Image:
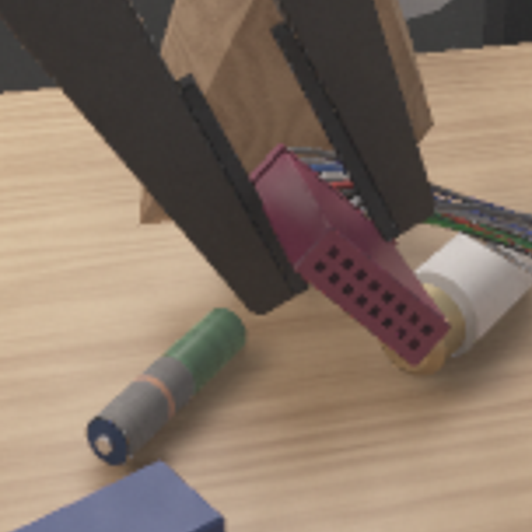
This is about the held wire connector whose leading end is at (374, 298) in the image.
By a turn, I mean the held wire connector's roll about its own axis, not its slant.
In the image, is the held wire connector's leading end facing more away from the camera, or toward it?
toward
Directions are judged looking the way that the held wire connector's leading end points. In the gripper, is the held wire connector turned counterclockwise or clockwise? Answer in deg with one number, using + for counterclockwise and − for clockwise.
-20
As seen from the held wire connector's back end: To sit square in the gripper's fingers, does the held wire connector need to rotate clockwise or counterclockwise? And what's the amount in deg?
20° counterclockwise
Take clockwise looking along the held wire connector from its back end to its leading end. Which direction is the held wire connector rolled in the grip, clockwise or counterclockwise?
clockwise
